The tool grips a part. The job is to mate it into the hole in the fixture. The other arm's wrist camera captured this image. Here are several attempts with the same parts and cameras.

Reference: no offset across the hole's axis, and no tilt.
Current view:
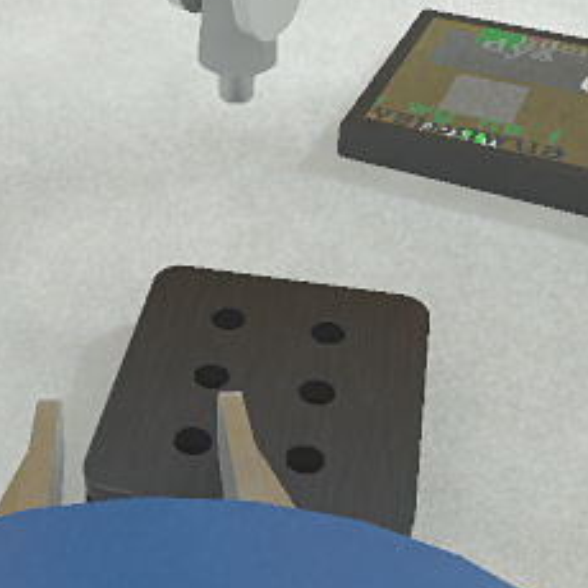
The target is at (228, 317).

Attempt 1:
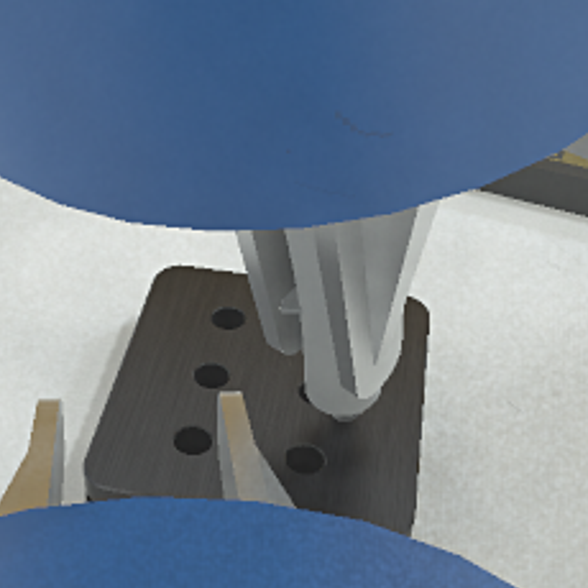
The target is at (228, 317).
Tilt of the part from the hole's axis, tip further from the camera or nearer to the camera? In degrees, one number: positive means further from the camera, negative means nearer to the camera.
9.3
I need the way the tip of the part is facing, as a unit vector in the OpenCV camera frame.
[0.20, 0.64, 0.74]
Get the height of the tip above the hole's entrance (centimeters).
0.18 cm

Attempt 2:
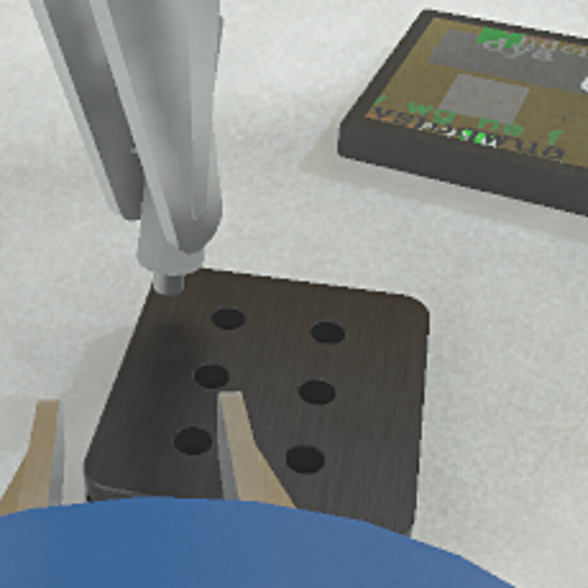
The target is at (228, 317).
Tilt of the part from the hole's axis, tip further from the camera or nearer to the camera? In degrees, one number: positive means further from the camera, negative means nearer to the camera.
-6.5
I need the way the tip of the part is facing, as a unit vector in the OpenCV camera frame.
[-0.04, 0.82, 0.58]
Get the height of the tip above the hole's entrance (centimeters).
0.57 cm

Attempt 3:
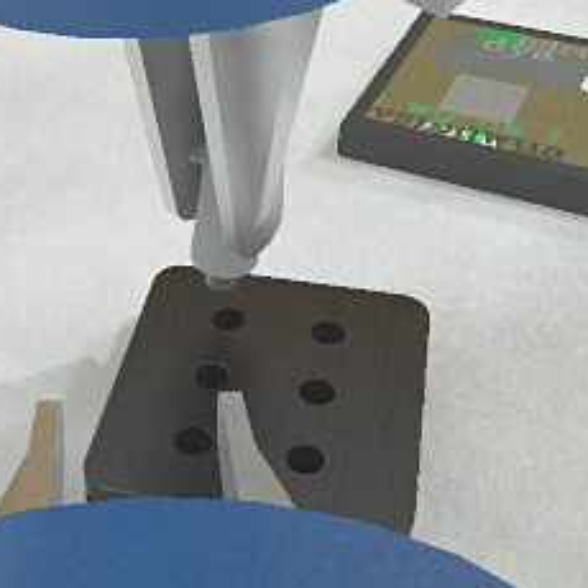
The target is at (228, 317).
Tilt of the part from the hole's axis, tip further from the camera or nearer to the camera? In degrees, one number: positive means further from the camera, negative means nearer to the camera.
3.6
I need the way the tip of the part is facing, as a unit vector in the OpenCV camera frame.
[-0.04, 0.70, 0.71]
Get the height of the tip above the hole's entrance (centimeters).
0.80 cm

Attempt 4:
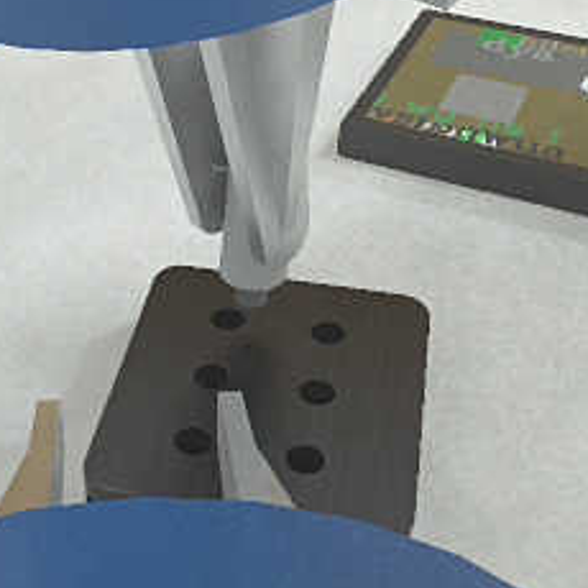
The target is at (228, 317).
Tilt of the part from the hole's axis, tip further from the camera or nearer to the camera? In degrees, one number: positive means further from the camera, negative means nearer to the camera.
-2.5
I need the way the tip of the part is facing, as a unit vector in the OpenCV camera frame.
[0.01, 0.78, 0.63]
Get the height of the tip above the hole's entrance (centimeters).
0.62 cm

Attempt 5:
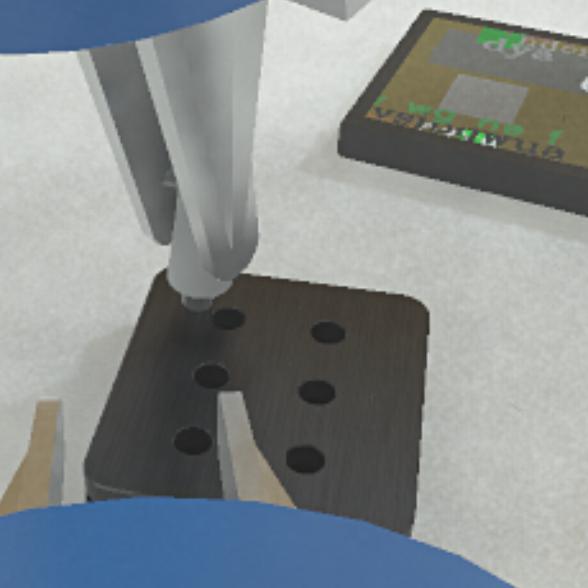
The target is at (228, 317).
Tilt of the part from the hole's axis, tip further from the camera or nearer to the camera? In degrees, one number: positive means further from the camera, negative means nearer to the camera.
2.4
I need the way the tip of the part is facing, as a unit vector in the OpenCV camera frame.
[-0.04, 0.72, 0.70]
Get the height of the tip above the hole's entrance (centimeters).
0.04 cm

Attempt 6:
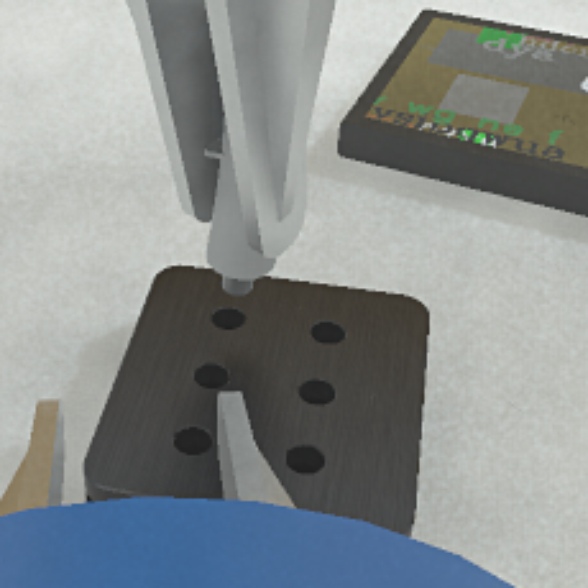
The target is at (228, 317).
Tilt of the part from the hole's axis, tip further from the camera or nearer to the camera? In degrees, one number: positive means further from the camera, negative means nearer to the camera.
0.5
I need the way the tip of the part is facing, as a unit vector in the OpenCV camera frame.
[-0.04, 0.74, 0.67]
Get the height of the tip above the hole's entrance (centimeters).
1.05 cm

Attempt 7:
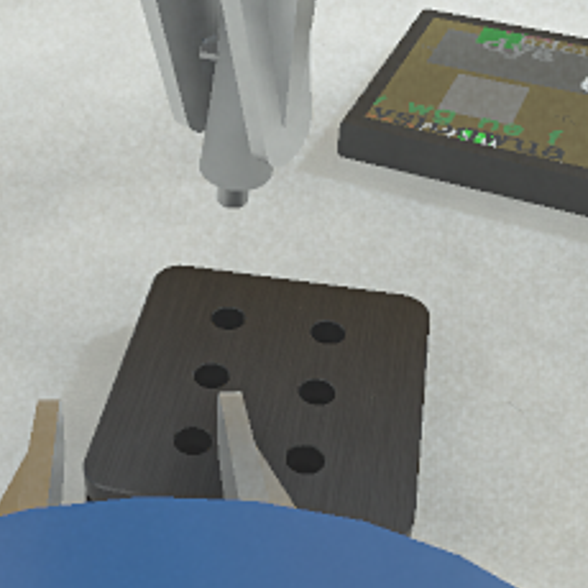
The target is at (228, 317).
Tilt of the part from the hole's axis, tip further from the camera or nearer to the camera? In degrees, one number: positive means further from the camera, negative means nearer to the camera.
4.1
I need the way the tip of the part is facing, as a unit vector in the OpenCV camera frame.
[-0.05, 0.69, 0.72]
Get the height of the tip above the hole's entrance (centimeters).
2.78 cm
